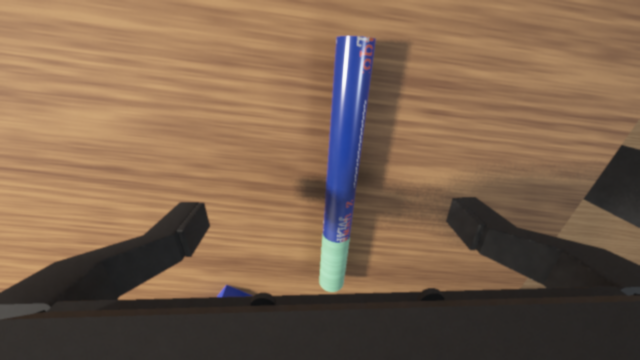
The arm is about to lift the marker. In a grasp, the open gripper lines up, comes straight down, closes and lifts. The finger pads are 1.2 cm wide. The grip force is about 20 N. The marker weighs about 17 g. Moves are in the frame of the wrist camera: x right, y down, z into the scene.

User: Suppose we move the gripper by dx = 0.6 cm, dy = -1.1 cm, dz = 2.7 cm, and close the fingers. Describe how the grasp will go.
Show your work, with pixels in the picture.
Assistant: Open fingertips: [243, 187] and [434, 184]
Their height above the table: 0.7 cm
Way in: clear.
The fingers overlap it by 0.9 cm from their tips.
Width at the pads: 1.5 cm
Once gripped, the pads press on it head-on.
Weight: about 17 g
Center of mass: [340, 189], 0.2 cm horizontally from the middle of where it's gripped
The pads can hold that.
Answer: It's held firmly, and lifts cleanly.
